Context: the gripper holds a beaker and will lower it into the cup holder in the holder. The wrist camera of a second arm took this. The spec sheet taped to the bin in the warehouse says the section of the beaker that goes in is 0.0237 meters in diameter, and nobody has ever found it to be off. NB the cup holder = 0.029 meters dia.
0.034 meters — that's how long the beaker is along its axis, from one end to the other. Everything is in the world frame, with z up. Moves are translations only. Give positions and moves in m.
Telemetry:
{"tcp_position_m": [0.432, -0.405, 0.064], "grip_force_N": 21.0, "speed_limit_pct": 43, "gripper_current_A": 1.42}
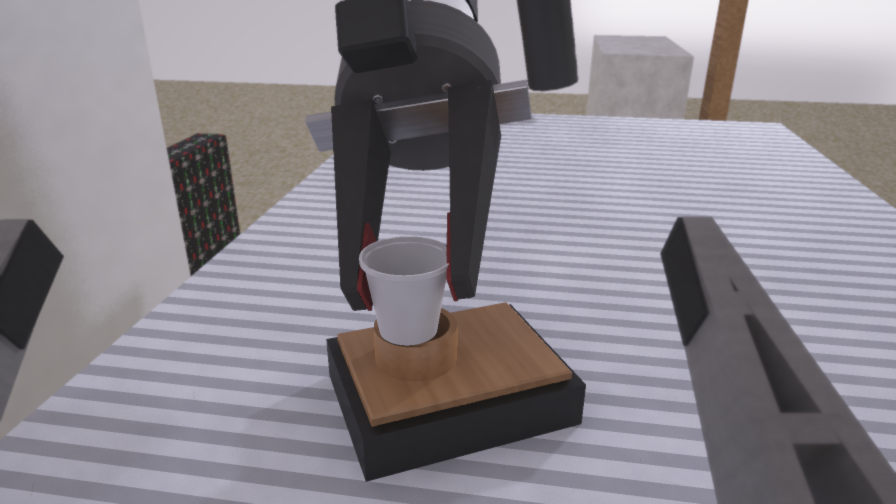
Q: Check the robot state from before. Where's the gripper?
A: [0.432, -0.405, 0.064]
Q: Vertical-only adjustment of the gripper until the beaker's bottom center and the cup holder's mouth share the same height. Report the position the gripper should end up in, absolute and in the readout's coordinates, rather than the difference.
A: [0.432, -0.405, 0.063]
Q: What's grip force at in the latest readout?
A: 21.0 N
